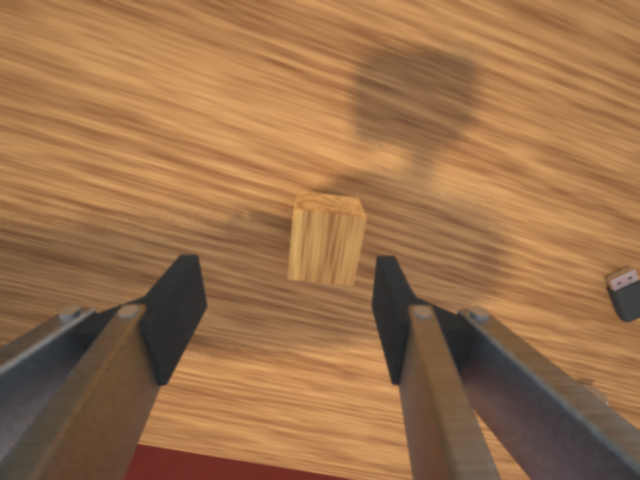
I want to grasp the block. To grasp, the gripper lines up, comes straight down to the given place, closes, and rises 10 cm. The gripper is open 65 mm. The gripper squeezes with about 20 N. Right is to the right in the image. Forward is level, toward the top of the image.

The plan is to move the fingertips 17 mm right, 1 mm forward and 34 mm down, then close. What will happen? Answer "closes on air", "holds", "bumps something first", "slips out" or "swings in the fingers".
holds

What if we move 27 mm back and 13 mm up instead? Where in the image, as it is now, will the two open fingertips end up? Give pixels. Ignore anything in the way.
[203, 361] and [374, 361]

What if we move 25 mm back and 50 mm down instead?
[240, 270] and [355, 270]
